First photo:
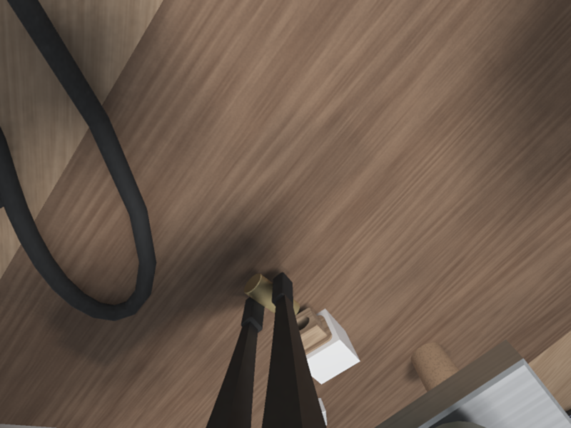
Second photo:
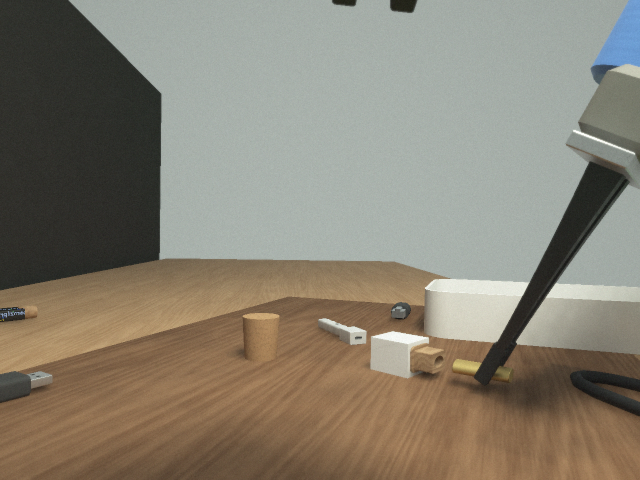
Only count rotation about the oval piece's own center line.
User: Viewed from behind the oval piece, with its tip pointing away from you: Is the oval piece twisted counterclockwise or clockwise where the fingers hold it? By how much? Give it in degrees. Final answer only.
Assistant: counterclockwise, 17 degrees
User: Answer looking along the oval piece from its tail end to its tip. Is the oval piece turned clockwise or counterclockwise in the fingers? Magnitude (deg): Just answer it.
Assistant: counterclockwise, 17 degrees
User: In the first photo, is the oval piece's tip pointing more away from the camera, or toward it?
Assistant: away
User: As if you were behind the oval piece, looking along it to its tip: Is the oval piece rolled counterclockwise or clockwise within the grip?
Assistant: counterclockwise
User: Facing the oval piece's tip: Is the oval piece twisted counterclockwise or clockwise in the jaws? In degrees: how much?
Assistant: clockwise, 17 degrees
